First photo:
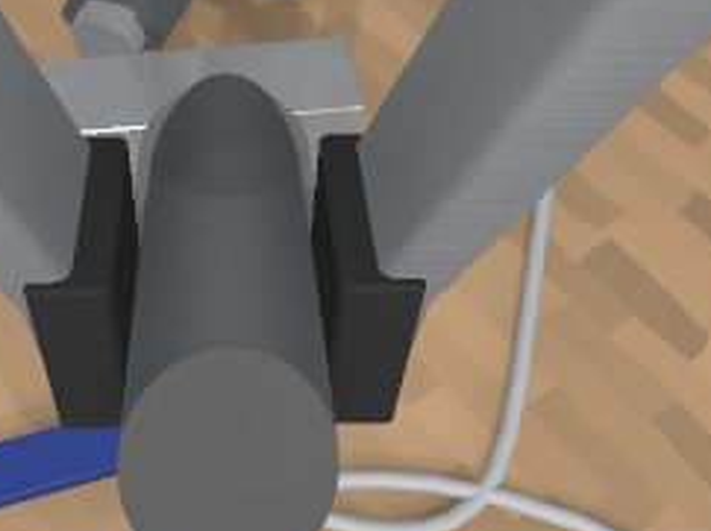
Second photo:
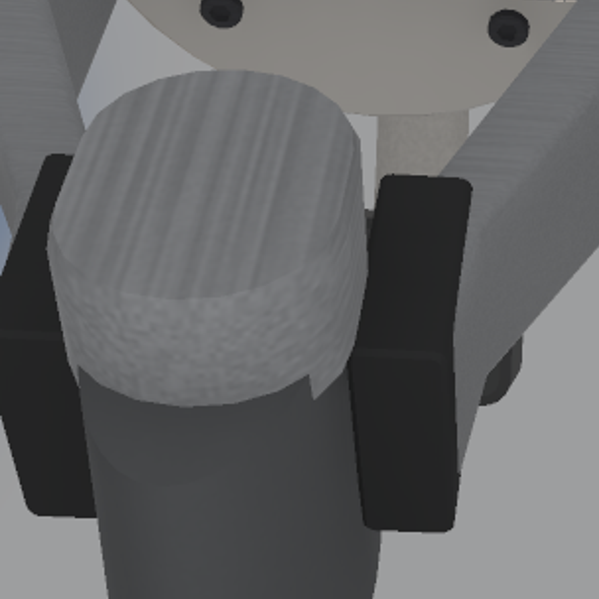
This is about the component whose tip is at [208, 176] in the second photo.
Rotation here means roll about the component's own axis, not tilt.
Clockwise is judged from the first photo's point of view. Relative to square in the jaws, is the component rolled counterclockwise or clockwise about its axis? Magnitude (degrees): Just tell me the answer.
1° clockwise
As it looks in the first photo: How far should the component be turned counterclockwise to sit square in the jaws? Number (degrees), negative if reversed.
1
